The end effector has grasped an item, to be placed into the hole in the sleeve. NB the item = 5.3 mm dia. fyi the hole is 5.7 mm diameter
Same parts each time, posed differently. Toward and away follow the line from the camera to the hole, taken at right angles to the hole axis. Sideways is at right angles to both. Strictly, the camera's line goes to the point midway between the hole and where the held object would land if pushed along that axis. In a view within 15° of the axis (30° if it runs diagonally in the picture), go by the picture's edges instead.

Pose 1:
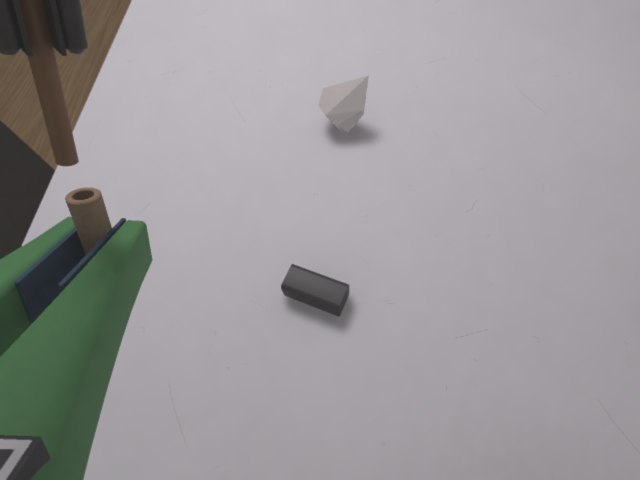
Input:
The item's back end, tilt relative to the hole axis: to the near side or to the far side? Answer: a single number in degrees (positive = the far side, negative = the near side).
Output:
-4

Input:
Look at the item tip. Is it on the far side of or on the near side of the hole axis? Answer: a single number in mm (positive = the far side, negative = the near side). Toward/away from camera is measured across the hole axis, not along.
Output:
-2.9
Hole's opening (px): (83, 194)
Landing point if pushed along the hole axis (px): (80, 200)
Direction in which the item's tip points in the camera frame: [-0.17, 0.78, 0.60]

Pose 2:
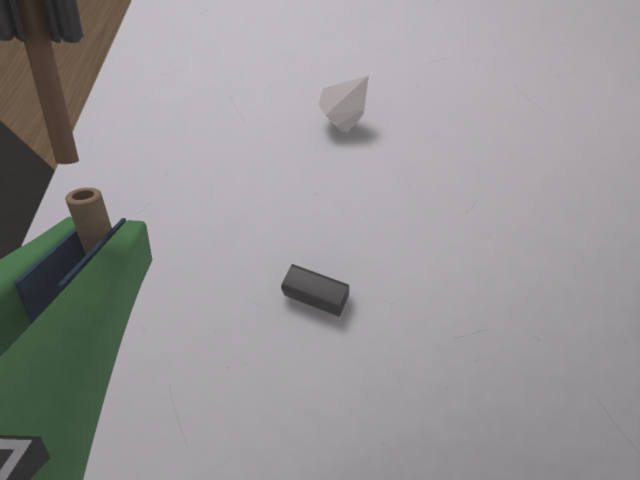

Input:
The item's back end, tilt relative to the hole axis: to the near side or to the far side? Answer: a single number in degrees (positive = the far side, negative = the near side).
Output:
7

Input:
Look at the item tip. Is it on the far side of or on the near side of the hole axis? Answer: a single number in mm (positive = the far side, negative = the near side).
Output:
-5.4
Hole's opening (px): (83, 194)
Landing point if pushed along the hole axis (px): (82, 204)
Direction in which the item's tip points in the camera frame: [-0.06, 0.88, 0.47]

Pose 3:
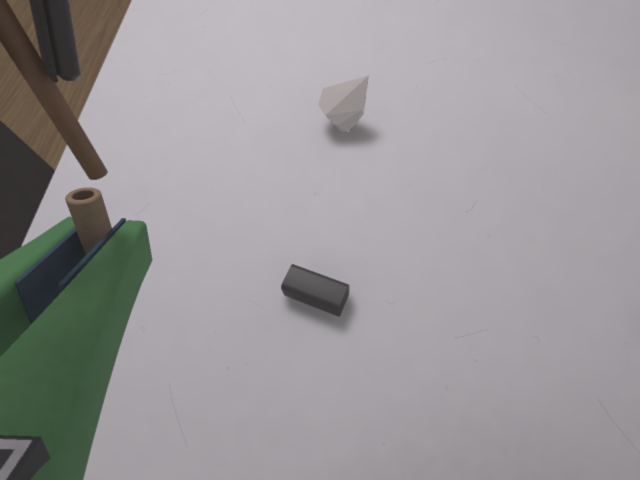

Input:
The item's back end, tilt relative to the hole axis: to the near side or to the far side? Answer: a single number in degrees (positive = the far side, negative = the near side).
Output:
-3
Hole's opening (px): (83, 194)
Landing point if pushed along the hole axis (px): (104, 195)
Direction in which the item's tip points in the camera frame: [0.09, 0.69, 0.72]

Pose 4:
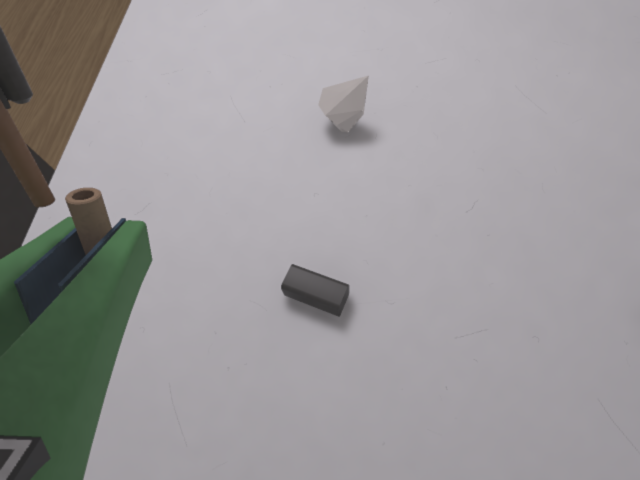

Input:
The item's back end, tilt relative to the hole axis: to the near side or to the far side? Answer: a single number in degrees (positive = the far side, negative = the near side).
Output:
-3

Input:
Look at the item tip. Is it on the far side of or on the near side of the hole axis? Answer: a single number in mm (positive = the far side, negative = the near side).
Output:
-0.4
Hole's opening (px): (83, 194)
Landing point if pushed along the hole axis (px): (45, 203)
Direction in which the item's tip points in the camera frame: [-0.02, 0.74, 0.68]

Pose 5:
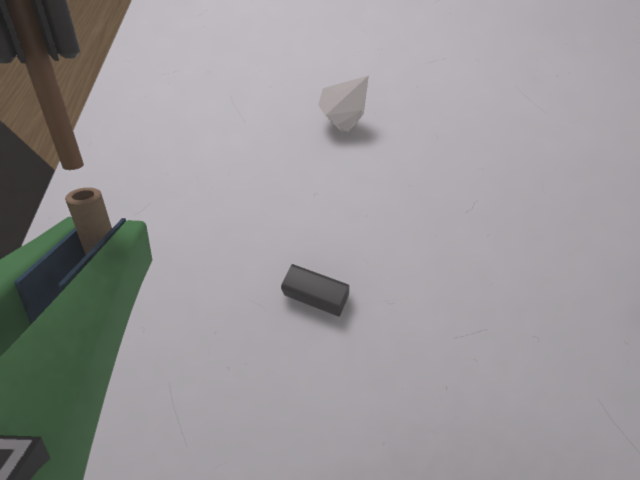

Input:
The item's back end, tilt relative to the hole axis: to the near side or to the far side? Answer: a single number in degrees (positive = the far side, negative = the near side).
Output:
0

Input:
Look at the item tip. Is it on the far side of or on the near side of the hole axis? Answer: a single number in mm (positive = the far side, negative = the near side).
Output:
0.0
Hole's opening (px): (83, 194)
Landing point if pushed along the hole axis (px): (83, 194)
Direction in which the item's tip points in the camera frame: [-0.07, 0.80, 0.60]

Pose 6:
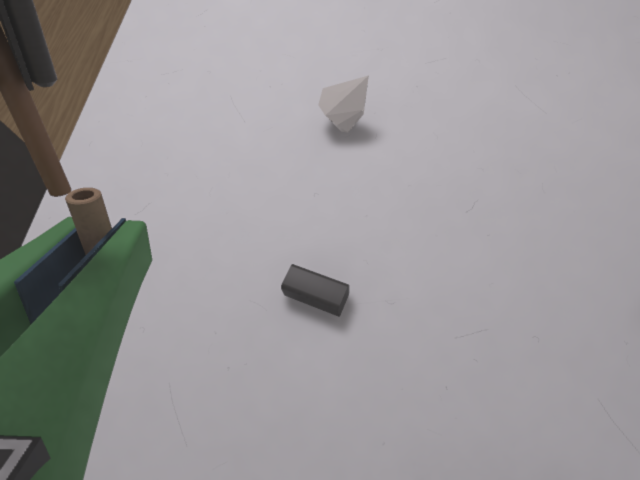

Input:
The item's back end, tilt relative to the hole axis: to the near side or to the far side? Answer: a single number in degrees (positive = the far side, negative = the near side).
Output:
0

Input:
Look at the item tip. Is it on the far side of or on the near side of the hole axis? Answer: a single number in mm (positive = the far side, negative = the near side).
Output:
-5.1
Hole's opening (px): (83, 194)
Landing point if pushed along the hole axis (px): (66, 207)
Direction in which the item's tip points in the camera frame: [-0.02, 0.78, 0.62]
